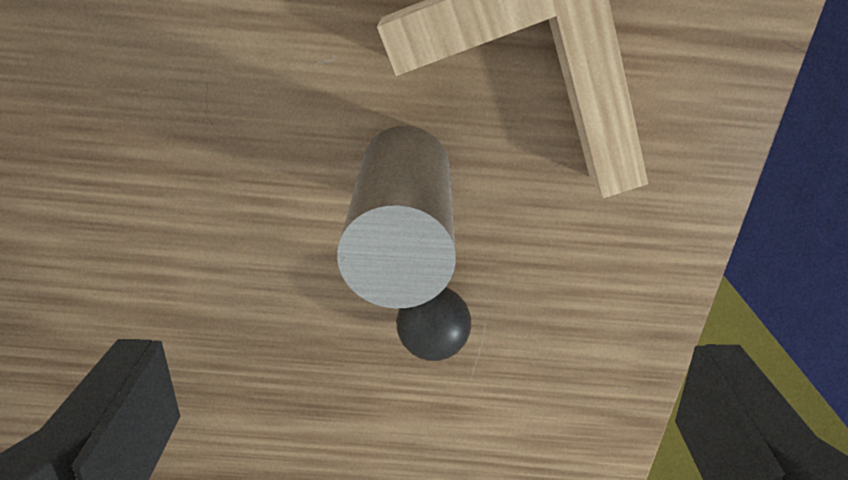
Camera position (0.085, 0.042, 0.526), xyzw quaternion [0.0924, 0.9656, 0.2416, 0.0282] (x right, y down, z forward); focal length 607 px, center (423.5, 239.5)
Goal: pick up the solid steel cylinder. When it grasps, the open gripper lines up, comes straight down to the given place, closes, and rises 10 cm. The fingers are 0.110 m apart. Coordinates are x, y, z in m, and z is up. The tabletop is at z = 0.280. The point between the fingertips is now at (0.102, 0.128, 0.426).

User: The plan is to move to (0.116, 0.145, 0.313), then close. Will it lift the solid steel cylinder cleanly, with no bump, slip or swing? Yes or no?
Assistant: Yes
